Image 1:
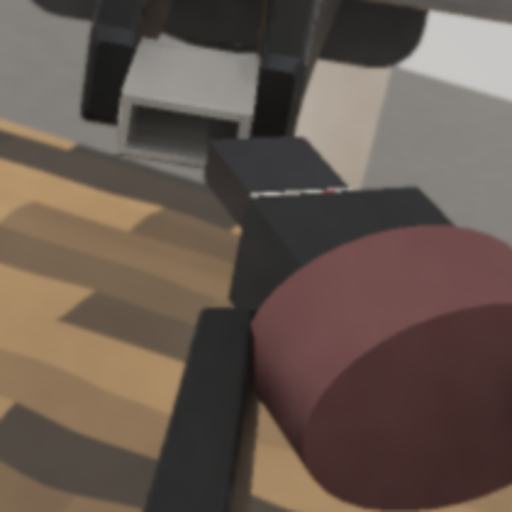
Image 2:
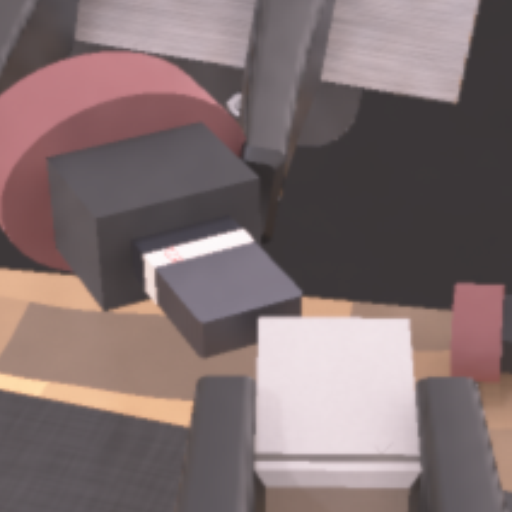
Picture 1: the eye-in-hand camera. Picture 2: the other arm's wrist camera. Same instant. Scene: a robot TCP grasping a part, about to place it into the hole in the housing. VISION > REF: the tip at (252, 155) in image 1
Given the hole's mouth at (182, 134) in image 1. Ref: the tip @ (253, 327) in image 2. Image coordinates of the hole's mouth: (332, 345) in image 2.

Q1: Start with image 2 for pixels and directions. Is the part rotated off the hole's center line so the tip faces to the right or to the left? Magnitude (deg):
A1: right, 26.7°

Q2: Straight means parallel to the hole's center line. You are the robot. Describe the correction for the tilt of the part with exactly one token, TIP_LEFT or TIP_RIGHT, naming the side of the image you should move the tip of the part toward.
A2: TIP_LEFT

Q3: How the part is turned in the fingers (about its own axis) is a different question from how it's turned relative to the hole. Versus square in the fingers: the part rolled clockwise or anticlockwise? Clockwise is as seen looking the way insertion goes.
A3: clockwise

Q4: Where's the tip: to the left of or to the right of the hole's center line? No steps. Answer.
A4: left

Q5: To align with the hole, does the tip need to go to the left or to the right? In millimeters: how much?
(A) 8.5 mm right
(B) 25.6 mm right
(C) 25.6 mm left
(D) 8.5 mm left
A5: A

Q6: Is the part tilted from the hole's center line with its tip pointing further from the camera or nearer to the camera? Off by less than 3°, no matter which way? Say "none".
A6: nearer

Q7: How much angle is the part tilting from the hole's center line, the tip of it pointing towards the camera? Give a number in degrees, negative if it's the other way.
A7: 6.9

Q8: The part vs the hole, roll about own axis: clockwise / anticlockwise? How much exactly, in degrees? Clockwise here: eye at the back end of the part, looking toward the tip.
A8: anticlockwise, 0.7°
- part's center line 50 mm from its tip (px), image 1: (459, 407)
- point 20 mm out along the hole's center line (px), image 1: (168, 195)
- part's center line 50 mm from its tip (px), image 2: (90, 141)
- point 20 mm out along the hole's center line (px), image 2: (330, 232)
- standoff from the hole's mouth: 3.0 mm
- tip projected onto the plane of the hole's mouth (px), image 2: (252, 345)
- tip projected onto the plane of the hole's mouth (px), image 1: (253, 146)

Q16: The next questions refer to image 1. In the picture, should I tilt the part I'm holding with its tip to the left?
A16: No

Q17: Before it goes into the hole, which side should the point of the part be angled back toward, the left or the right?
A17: It should be angled back toward the right.
